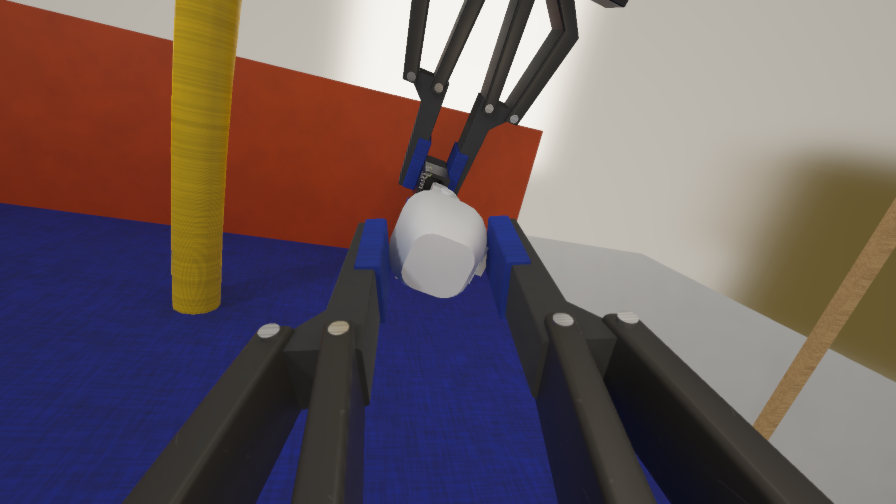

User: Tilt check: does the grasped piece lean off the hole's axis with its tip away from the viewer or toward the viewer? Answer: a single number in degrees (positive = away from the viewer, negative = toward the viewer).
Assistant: 3.3

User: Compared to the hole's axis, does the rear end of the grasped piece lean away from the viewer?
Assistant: no

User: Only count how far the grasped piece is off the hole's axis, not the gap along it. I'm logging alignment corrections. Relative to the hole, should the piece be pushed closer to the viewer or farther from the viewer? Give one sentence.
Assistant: It should be pushed farther from the viewer.

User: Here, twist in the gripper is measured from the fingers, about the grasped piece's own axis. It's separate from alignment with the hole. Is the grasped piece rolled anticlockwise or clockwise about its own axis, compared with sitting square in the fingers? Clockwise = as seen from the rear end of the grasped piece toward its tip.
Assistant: clockwise

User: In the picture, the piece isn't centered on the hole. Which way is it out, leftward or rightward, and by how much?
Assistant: Rightward, 2.1 mm

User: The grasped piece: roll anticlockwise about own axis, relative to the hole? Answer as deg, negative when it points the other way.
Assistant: -2.8

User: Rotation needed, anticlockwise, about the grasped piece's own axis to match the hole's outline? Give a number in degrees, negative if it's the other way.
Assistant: 2.8

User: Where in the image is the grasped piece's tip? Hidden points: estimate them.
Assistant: [434, 198]

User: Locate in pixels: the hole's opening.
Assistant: [430, 193]

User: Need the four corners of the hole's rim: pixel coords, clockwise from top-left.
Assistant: [427, 177], [443, 182], [433, 209], [417, 204]

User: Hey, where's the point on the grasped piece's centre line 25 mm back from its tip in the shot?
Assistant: [435, 215]

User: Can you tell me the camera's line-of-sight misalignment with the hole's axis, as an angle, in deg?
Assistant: 20.2

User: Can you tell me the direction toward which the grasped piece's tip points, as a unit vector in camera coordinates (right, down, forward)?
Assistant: [-0.02, -0.46, 0.89]

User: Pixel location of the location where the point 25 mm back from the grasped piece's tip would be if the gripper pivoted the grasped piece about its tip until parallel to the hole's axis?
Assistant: [436, 217]

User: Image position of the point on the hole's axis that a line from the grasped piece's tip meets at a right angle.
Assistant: [431, 207]

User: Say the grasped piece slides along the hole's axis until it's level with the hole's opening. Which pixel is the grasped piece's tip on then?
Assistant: [433, 185]
